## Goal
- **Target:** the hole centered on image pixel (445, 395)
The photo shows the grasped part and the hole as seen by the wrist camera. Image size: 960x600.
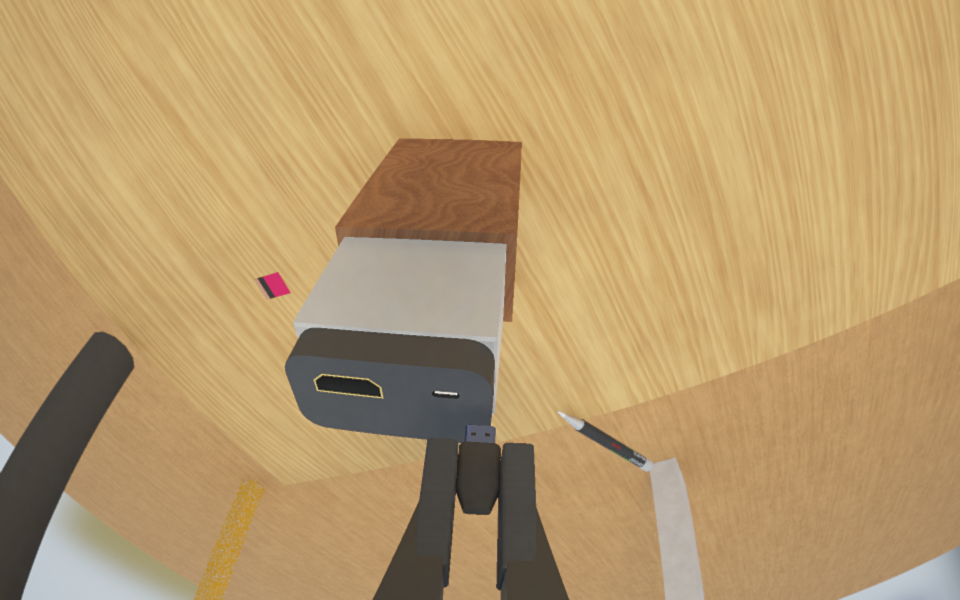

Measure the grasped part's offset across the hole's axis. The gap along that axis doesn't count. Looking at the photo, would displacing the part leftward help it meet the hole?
Yes
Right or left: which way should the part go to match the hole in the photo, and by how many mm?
Left, 11.3 mm
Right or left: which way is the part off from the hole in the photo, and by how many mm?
Right, 11.3 mm
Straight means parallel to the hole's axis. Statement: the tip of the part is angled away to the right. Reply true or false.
false
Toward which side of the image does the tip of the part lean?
Left
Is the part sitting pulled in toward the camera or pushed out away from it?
Pulled in toward the camera, 5.4 mm.
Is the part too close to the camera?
Yes.
